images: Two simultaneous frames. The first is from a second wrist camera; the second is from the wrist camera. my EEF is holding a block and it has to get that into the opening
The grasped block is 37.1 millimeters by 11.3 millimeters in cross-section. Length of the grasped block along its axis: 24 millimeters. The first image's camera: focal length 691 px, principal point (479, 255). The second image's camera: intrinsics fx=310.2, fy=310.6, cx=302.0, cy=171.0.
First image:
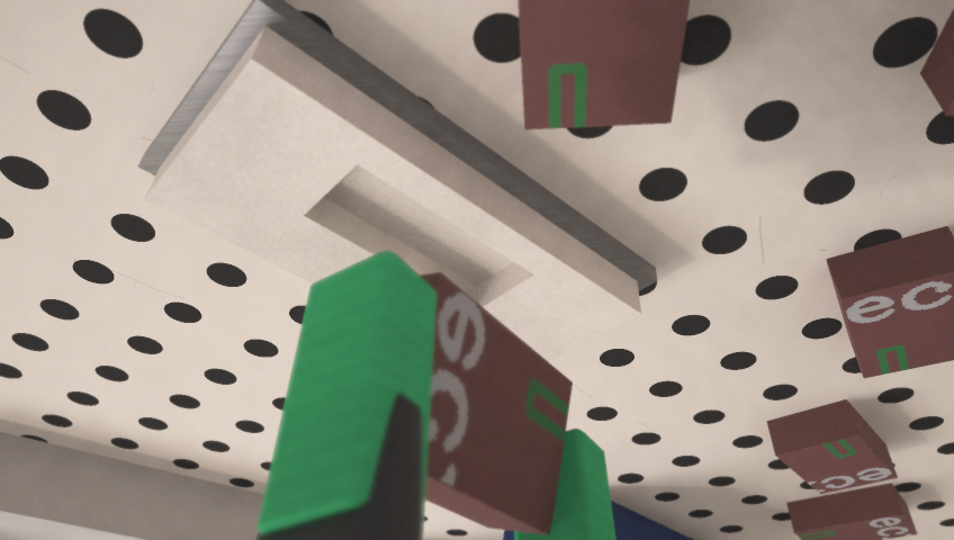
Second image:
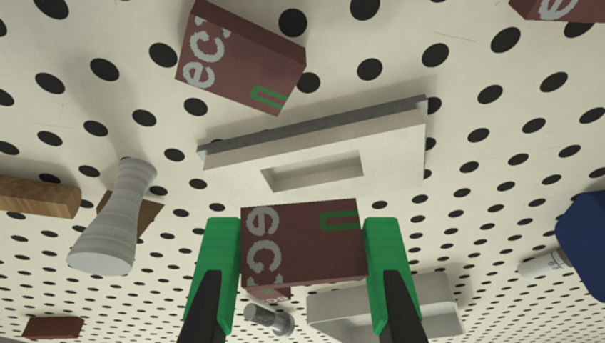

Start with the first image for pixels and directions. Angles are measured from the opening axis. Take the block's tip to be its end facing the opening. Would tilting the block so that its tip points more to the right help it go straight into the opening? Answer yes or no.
no
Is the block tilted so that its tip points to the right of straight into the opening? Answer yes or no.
yes
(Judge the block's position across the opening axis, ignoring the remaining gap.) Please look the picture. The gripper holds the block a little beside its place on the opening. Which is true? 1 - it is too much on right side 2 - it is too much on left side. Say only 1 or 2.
1
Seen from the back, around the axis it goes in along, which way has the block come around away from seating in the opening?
Clockwise
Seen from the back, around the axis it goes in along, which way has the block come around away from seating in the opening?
Clockwise
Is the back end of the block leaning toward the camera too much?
No
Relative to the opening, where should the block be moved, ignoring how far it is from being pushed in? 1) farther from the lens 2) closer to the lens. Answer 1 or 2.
1
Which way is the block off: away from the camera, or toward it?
toward
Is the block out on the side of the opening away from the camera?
No
